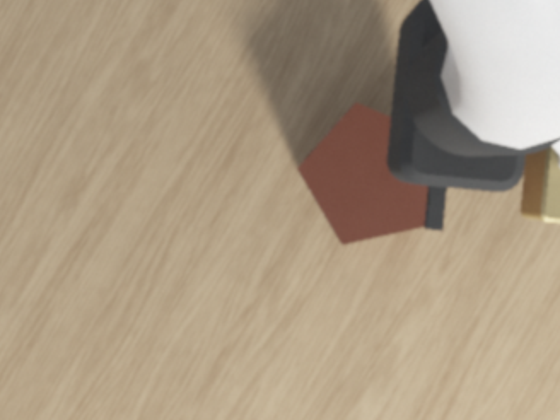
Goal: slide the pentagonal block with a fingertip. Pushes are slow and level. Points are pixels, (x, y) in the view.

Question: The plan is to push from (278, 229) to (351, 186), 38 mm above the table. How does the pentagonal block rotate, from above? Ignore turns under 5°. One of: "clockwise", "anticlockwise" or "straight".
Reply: straight
